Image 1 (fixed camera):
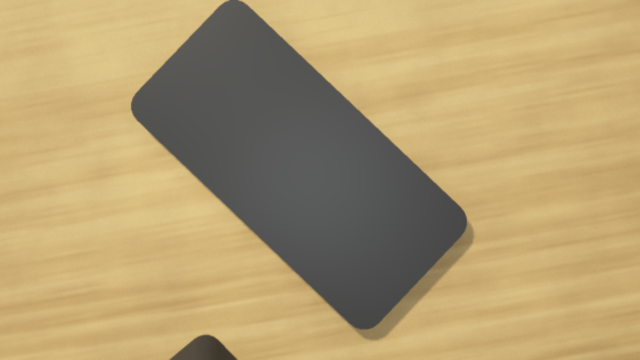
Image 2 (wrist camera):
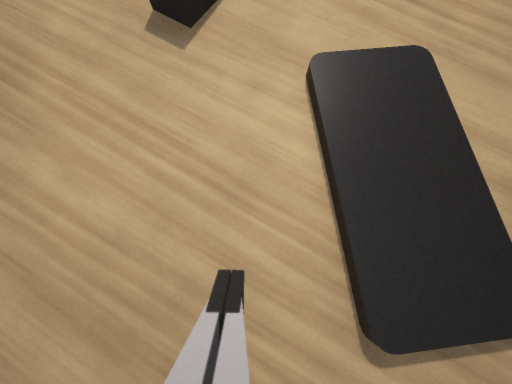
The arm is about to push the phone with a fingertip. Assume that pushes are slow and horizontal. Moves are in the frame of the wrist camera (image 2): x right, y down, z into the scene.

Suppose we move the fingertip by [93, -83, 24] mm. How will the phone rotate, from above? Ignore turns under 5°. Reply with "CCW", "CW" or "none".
CW
